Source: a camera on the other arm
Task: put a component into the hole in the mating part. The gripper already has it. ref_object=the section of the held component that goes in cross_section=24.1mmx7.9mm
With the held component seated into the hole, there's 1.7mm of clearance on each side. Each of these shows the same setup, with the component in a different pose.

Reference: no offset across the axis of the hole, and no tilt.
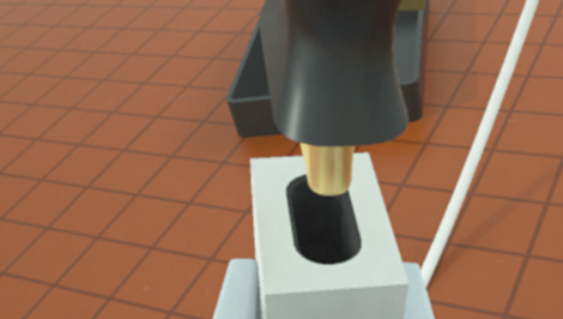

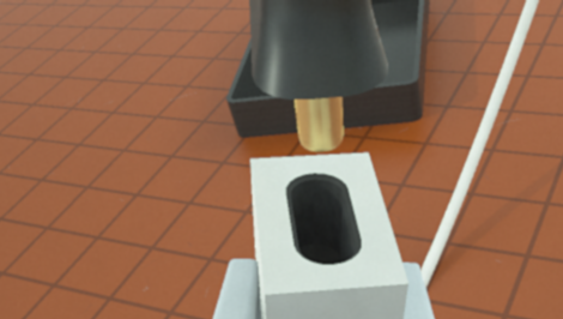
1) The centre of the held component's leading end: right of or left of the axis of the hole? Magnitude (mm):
left, 1 mm
